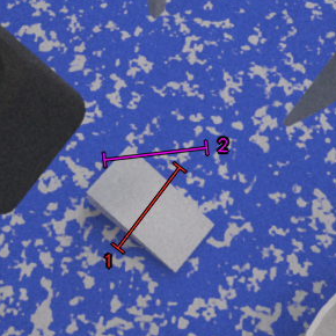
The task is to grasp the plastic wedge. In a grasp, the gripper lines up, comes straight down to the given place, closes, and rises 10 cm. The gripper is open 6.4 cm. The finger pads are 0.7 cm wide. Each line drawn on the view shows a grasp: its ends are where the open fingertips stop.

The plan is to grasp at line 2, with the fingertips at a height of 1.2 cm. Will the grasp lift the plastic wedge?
No.
